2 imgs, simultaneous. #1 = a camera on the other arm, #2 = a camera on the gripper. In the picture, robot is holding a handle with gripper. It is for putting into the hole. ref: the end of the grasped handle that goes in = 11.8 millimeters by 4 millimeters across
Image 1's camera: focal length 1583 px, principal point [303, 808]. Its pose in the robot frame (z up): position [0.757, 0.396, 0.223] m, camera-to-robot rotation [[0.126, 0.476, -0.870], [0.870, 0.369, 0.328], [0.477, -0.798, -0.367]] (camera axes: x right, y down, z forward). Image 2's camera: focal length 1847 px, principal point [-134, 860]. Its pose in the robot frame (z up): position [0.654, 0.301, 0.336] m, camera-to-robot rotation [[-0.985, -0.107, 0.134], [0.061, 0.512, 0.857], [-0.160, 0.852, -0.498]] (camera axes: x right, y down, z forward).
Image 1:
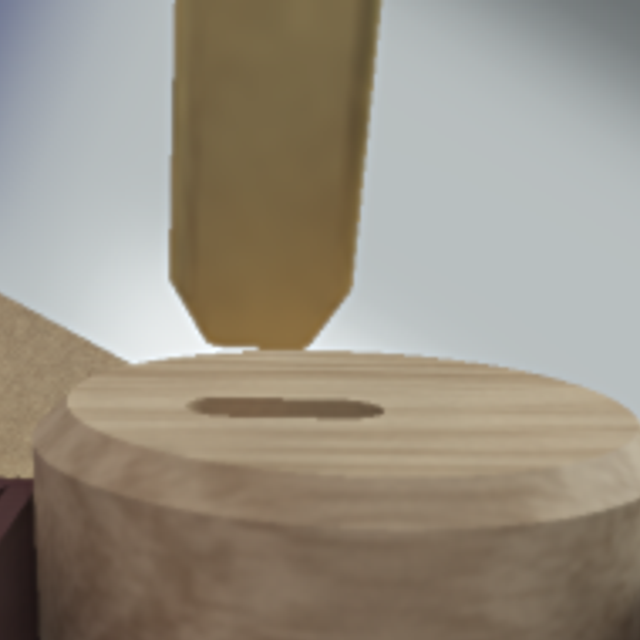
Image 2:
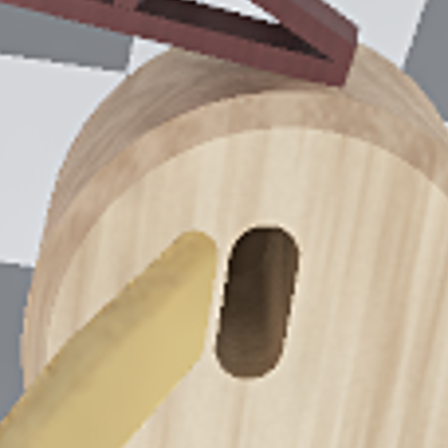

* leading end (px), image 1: [257, 341]
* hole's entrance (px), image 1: [285, 407]
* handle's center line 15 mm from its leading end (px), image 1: [272, 101]
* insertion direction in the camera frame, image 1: [-0.04, 0.89, 0.45]
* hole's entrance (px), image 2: [256, 304]
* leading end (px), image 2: [199, 287]
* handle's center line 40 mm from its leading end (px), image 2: [56, 437]
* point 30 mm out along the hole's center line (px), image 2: [271, 416]
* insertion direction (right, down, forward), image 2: [0.14, -0.54, 0.83]
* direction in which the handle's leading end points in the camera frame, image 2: [0.39, -0.50, 0.77]
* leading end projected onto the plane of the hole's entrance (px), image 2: [199, 270]
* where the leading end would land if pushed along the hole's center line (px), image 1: [255, 425]
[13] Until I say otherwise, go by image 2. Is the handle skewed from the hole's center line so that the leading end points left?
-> no
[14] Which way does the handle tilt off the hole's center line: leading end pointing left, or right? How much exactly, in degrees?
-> right, 15.0°
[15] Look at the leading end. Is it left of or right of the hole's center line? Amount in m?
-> left, 0.0048 m
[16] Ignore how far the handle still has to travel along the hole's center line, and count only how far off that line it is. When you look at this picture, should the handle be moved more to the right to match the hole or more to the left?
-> right
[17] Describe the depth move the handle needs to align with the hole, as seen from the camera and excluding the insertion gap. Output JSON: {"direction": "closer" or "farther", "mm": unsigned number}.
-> {"direction": "farther", "mm": 3.8}
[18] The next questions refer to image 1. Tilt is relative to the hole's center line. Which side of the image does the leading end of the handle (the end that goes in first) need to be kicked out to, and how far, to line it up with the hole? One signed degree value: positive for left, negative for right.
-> -2.2°
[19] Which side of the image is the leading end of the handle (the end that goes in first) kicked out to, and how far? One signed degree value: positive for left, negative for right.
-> 2.2°
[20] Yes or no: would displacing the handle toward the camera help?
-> No
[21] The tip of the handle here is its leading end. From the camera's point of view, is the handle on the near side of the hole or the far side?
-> The near side.
